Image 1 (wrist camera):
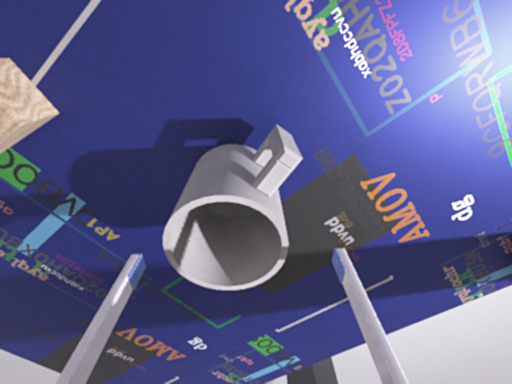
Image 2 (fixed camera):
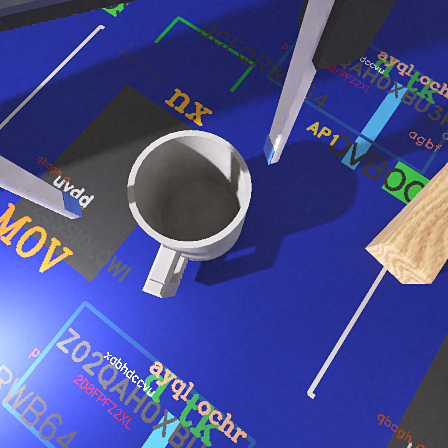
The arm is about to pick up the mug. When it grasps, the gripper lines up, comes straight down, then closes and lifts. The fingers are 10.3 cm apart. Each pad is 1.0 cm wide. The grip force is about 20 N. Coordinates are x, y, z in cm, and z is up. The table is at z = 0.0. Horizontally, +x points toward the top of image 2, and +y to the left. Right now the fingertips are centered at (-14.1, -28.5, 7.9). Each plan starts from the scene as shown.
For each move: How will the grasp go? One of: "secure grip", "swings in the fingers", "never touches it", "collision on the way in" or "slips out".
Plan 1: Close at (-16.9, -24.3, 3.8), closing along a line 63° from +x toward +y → secure grip
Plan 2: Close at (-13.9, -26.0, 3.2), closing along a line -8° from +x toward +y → slips out
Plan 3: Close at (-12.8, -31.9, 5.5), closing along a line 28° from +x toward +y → slips out
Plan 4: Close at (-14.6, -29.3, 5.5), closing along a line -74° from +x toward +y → secure grip
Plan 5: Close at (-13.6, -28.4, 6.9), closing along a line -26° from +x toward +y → secure grip
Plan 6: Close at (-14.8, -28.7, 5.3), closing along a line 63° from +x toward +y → secure grip
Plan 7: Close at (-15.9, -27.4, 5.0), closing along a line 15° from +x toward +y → secure grip
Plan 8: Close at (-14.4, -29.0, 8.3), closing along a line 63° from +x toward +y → never touches it
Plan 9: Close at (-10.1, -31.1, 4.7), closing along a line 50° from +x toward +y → never touches it
